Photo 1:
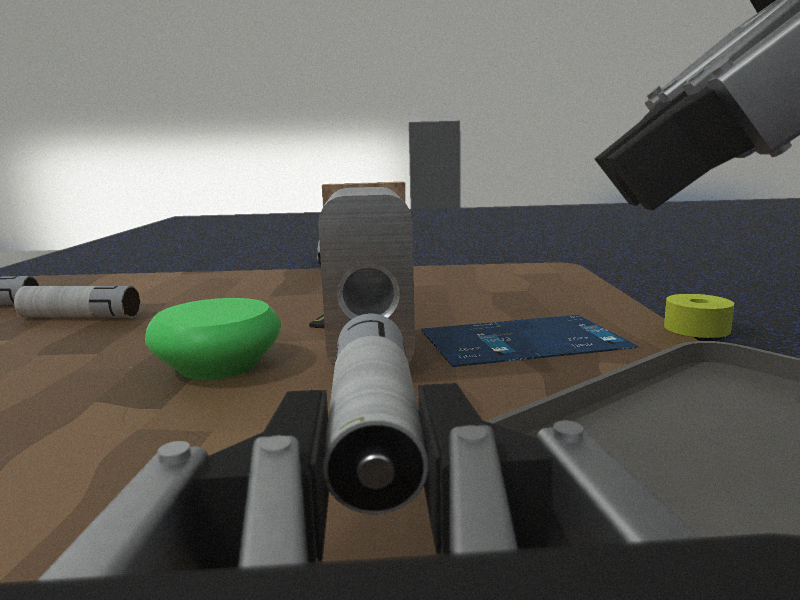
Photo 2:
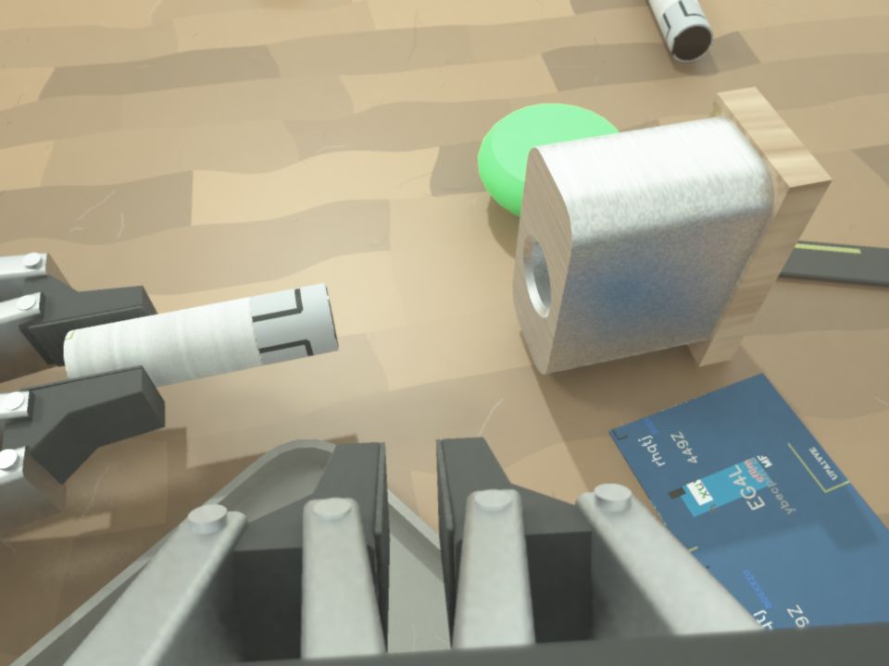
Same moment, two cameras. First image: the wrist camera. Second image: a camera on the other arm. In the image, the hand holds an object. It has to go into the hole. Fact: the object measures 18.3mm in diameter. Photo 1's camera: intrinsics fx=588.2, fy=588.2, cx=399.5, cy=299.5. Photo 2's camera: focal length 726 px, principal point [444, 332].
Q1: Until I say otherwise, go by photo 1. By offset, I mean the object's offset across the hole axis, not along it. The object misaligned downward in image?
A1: Yes
